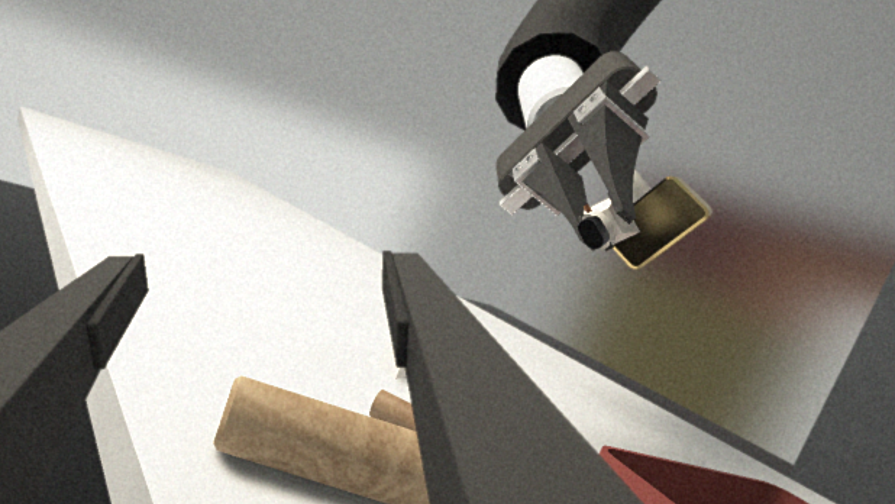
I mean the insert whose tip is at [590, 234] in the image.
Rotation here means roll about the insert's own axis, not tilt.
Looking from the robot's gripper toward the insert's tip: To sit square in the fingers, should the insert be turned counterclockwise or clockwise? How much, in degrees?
13° clockwise

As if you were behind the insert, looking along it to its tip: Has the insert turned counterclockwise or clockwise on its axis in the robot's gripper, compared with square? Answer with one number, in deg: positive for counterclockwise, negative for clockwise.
13

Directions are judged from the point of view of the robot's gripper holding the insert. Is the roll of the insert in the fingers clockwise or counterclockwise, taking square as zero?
Counterclockwise

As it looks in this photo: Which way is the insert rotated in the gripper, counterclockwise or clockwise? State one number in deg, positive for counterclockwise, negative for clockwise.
-13
